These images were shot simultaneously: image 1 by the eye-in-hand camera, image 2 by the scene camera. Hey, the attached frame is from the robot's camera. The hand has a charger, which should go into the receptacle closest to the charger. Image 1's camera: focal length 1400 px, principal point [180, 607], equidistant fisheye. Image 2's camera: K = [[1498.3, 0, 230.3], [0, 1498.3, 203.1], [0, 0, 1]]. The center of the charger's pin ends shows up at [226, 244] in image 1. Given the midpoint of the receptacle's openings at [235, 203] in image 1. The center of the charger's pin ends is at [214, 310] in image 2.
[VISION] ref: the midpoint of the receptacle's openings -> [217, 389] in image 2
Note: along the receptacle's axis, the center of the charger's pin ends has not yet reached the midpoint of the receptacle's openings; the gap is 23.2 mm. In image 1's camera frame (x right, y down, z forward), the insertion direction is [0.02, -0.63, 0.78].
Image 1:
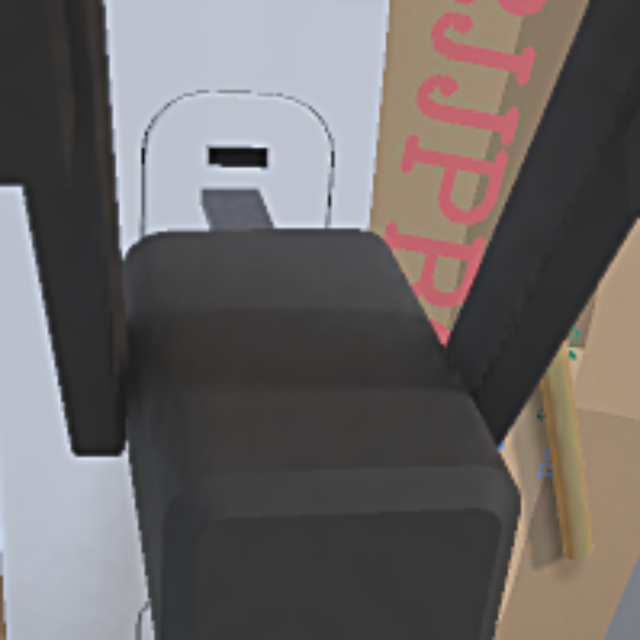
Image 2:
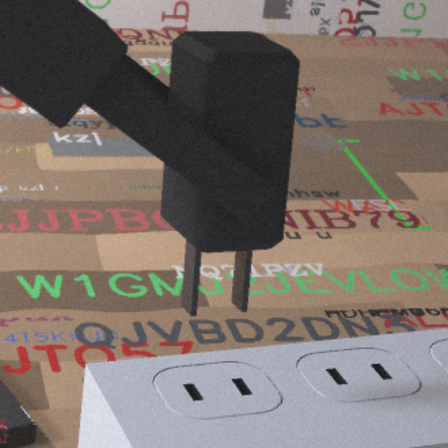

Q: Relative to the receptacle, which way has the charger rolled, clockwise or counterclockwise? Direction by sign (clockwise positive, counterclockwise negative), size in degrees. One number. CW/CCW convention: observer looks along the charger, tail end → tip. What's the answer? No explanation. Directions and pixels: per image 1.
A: 0
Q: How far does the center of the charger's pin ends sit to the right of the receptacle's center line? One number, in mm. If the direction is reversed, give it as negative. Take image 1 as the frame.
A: -1.2
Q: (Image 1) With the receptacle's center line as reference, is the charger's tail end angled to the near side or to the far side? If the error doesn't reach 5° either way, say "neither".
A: neither
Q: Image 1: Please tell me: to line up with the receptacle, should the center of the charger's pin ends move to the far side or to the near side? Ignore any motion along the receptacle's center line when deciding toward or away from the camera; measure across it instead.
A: Far side
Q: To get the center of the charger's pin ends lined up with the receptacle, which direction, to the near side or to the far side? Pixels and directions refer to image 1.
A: Far side
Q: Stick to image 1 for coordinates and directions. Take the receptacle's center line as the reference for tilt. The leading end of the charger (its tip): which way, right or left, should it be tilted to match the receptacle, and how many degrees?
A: Right, 7°
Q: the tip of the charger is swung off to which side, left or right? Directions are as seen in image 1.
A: left
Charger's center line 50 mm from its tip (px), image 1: [310, 503]
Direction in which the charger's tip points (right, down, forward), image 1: [-0.11, -0.64, 0.76]
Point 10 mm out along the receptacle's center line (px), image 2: [222, 353]
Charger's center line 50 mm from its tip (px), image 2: [231, 101]
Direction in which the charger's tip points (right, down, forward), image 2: [-0.08, 0.95, 0.30]
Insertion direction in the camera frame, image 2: [-0.12, 0.90, 0.41]
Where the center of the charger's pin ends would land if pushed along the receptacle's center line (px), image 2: [203, 394]
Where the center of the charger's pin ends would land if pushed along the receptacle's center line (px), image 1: [225, 170]
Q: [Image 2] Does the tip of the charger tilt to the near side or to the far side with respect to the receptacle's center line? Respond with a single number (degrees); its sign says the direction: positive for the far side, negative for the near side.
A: -7
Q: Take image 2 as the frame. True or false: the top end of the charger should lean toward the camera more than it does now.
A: True
